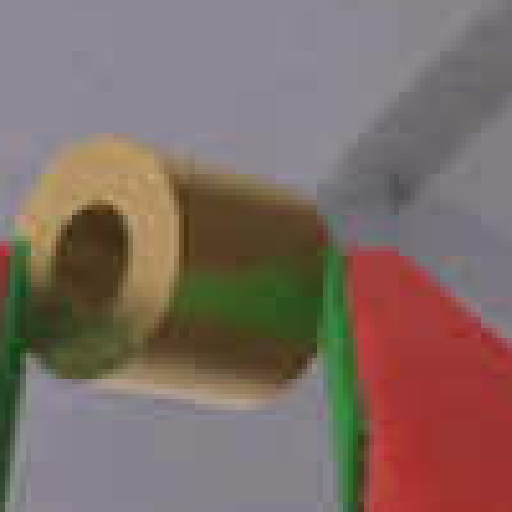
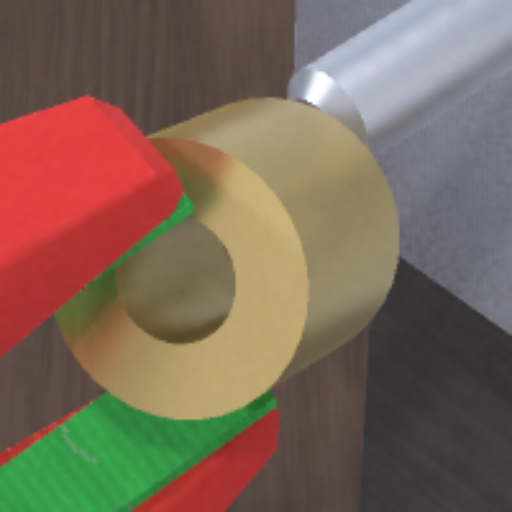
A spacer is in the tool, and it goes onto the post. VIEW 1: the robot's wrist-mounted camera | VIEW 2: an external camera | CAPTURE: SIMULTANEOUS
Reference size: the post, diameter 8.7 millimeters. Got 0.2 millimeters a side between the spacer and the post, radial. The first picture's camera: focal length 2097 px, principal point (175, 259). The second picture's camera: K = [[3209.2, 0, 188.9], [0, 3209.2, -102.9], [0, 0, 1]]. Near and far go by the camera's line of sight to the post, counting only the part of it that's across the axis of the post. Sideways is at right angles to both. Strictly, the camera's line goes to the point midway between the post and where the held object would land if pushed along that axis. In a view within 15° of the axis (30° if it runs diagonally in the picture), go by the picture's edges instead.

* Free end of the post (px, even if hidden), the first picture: (231, 302)
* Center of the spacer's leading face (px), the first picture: (250, 292)
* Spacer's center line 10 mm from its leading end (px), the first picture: (168, 275)
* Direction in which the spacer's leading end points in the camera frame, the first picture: [0.70, 0.16, 0.69]
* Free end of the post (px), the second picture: (312, 130)
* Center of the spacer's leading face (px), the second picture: (275, 228)
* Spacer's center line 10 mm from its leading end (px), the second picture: (224, 254)
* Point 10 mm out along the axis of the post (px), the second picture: (215, 192)
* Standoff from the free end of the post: 6.8 mm
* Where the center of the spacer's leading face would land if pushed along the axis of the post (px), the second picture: (339, 186)
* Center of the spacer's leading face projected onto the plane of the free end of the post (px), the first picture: (272, 274)

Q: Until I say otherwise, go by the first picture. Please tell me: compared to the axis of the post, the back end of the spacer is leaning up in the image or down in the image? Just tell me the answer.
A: Up

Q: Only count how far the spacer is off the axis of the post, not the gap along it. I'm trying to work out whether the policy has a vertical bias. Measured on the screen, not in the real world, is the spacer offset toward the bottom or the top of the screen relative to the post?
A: Top

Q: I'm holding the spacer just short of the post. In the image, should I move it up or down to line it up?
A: down

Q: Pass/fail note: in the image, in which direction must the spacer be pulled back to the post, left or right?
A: Left

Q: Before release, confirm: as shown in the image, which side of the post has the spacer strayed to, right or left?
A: Right

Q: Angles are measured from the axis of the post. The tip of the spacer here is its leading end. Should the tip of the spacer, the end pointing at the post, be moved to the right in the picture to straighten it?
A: No

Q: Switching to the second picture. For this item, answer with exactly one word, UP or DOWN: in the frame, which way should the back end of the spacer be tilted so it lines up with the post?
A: DOWN

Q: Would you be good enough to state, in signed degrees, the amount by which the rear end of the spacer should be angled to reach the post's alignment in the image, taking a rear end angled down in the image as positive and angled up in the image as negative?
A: +3.1°
